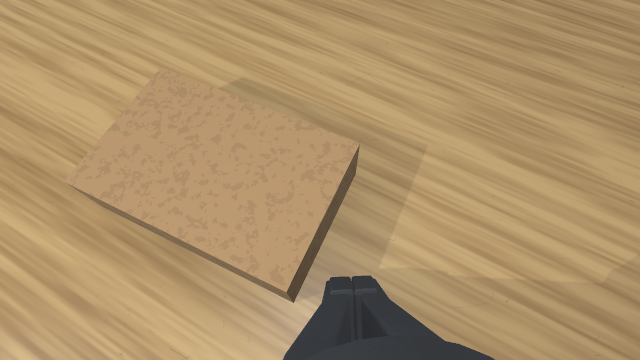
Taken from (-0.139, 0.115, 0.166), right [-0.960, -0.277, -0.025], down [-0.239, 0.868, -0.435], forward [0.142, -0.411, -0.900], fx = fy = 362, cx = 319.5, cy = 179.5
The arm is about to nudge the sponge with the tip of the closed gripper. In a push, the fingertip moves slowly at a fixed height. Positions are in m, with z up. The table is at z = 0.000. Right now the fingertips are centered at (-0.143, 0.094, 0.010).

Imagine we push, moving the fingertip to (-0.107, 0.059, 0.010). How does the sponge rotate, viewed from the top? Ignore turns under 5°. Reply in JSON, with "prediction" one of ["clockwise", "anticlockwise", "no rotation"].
{"prediction": "anticlockwise"}
